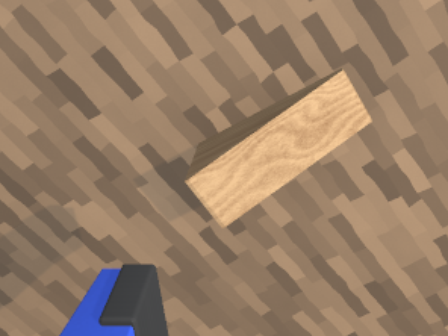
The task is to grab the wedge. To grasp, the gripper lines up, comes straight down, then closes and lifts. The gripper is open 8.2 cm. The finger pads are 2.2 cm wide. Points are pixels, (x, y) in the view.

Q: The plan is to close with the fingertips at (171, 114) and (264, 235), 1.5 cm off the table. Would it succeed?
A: Yes
